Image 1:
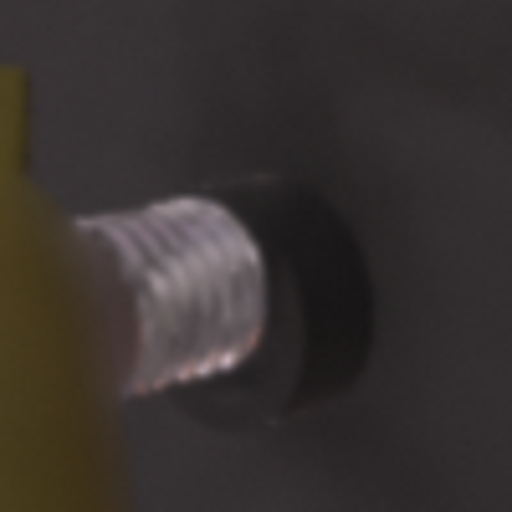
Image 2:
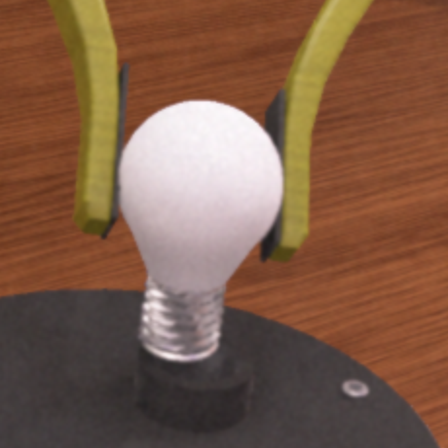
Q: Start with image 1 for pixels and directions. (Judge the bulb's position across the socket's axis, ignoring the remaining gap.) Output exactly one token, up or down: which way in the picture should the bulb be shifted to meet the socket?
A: down
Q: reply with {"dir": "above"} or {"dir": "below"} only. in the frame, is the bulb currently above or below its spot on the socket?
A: {"dir": "above"}
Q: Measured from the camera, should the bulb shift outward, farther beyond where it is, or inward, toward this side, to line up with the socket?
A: Outward
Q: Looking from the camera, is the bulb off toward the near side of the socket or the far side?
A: Near side
